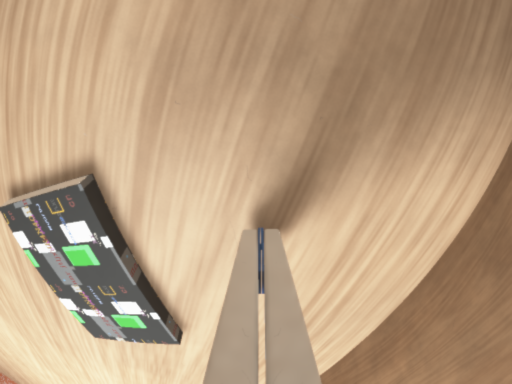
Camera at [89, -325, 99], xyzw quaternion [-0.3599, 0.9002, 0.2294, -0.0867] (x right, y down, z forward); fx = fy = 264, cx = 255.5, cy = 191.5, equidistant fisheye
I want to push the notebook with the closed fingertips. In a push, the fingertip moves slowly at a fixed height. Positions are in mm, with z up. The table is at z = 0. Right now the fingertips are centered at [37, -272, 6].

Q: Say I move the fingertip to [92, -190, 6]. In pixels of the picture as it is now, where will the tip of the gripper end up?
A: [92, 261]

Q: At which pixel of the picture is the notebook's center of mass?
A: [89, 280]

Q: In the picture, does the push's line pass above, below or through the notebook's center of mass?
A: Above it

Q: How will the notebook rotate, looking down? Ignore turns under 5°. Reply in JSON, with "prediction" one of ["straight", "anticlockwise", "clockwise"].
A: {"prediction": "anticlockwise"}
